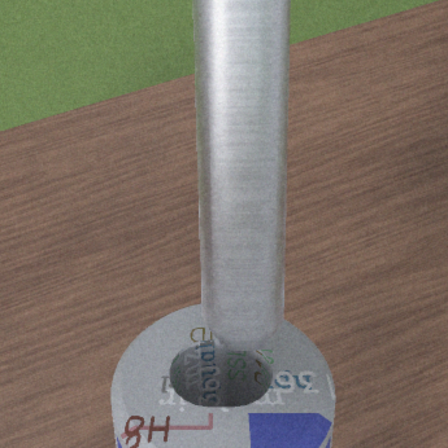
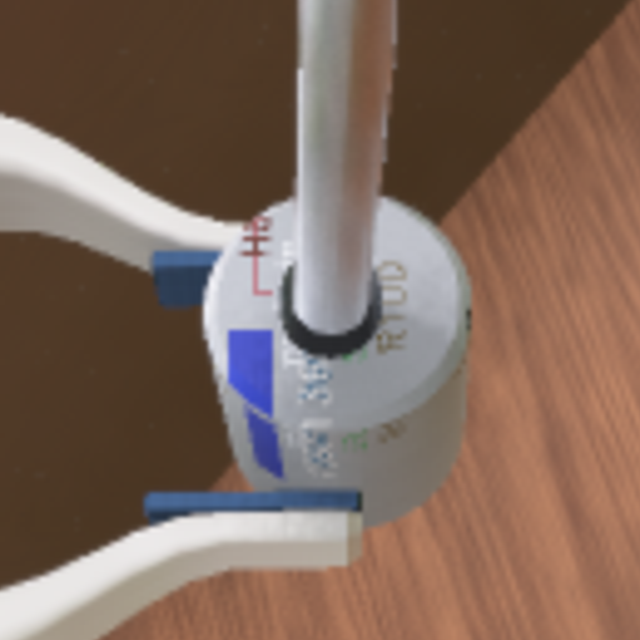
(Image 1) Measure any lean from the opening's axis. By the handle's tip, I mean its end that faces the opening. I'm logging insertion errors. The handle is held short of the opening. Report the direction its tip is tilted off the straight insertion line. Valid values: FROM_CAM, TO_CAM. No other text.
TO_CAM
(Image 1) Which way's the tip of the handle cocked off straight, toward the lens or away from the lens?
Toward
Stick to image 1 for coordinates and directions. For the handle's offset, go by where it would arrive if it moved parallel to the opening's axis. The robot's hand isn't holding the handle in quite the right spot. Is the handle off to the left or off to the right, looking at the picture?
It's off to the right.
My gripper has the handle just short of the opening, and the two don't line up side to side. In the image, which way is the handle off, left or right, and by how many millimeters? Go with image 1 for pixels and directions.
Right, 3.3 mm
